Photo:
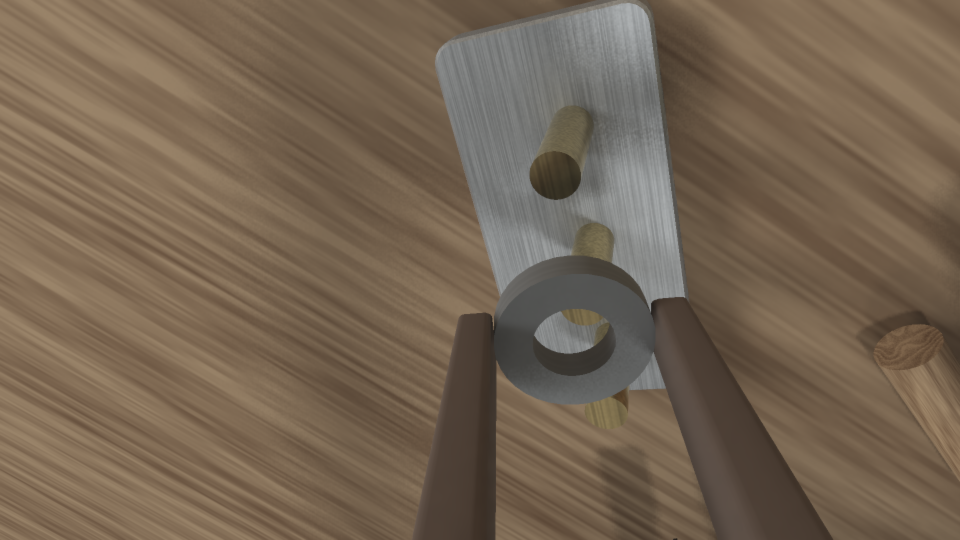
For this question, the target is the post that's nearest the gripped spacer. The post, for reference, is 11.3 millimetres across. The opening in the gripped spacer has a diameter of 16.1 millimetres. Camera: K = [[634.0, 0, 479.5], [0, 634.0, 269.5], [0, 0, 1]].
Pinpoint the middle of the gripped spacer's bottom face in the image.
(570, 321)
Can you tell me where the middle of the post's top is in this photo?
(583, 306)
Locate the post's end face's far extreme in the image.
(579, 325)
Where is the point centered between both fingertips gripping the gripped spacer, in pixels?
(571, 327)
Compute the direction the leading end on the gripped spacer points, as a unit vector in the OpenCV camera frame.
[0.03, -0.50, 0.87]
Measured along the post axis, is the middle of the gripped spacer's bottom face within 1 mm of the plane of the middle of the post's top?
no
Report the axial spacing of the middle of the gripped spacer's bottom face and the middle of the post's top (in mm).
22
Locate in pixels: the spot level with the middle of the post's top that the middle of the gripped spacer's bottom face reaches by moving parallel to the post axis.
(580, 268)
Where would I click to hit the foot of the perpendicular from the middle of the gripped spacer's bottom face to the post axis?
(573, 362)
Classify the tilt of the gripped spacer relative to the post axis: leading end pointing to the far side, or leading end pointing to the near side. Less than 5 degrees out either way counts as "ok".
ok
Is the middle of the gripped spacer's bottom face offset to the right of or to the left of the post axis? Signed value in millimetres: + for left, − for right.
+2
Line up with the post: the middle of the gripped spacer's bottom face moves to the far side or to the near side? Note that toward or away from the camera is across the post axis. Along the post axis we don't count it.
far side
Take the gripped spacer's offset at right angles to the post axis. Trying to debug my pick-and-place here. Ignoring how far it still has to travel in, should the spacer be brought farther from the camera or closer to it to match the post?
Farther
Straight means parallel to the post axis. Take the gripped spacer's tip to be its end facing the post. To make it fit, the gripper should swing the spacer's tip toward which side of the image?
Right
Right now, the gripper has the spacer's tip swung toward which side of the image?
Left
